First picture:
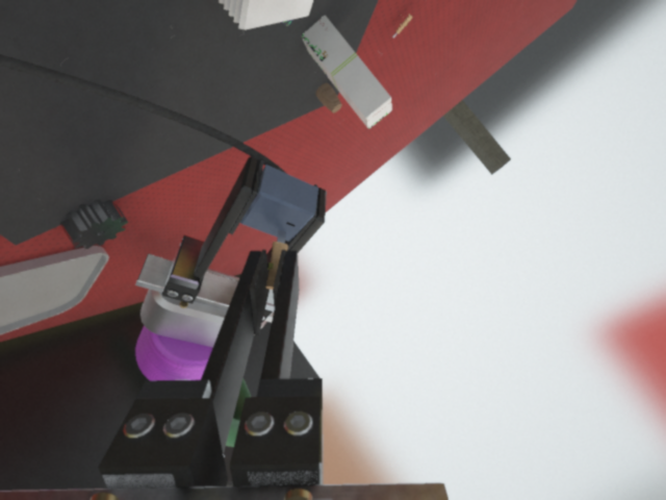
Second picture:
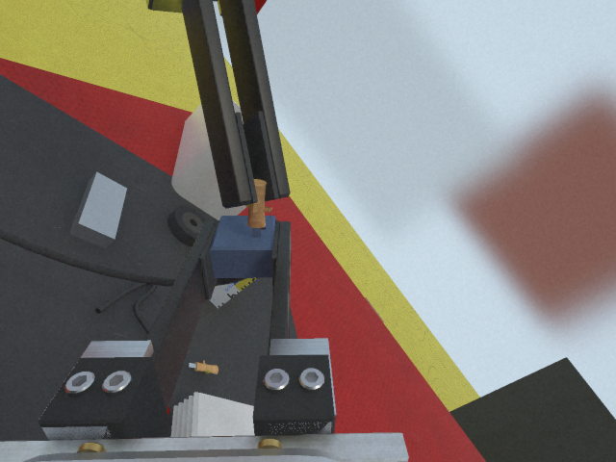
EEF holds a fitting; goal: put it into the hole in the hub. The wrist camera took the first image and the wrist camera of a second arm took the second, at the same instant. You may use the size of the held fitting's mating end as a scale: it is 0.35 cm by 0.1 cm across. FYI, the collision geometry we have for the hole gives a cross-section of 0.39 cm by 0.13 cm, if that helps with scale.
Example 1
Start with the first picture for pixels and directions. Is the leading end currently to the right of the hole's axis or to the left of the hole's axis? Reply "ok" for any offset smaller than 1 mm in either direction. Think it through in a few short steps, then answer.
Leading end at (282, 231), hole at (290, 224)
Gap along the axis ≈ 0.3 mm
Pushed straight in, it lands at (282, 230)
Its miss has a component of 7.4 px left
Scale that way ≈ 2.25 px/mm
Offset = 7.4 / 2.25 = 3.3 mm
Answer: Left
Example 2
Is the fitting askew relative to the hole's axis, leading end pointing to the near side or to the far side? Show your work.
Leading end at (282, 231)
20 mm back along its center line: (276, 272)
If it were straight, that would be at (275, 269)
The difference has a component of 3.6 px to the far side
At about 1.12 px/mm, that's 3.6 / 1.12 = 3.2 mm
Its back end leans asin(3.2 / 20) = 9° that way, so its leading end points to the near side
Answer: Near side
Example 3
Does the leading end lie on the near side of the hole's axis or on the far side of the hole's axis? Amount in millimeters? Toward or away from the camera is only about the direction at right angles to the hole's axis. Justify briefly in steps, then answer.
The first picture: leading end at (282, 231), hole at (290, 224)
The second picture: leading end at (256, 236), hole at (260, 228)
Let g be the gap along the axis, d the offset away from the first picture's camera, and s the offset to the right in the first picture
s ≈ -3.3 mm
In the first picture it looks 3.6 mm out along the axis: 0.81 g + 0.58 d + 0.01 s = 3.6
In the second picture it looks -3.3 mm out along the axis: 0.83 g - 0.54 d + 0.11 s = -3.3
Solving: g = 0.3 mm, d = 5.9 mm
Answer: 5.9 mm to the far side
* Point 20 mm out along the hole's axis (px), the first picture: (284, 263)
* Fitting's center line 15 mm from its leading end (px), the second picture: (256, 208)
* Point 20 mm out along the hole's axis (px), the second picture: (257, 187)
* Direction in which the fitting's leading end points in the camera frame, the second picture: [-0.10, 0.74, 0.67]
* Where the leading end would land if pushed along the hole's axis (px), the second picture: (256, 237)
